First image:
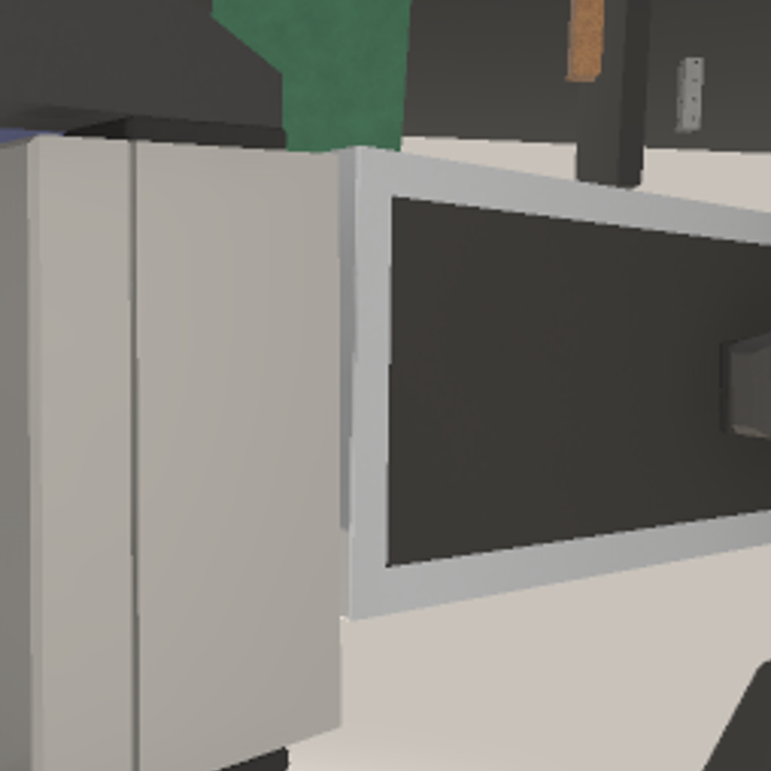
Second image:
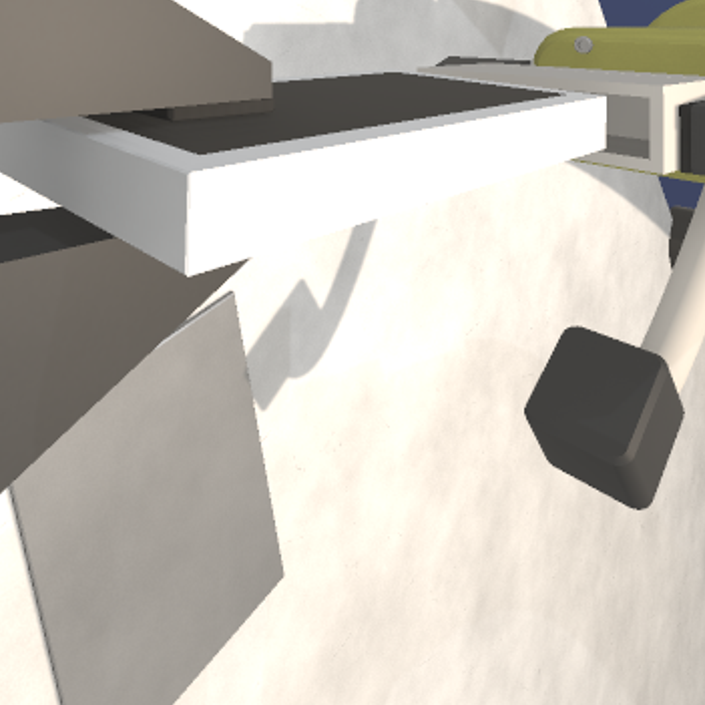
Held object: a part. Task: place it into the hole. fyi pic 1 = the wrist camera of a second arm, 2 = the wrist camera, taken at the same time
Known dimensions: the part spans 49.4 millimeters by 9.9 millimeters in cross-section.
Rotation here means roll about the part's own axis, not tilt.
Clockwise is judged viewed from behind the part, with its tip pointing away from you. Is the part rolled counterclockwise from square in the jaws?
no

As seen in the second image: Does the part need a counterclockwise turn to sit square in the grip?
yes

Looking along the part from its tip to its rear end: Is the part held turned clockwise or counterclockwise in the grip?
counterclockwise
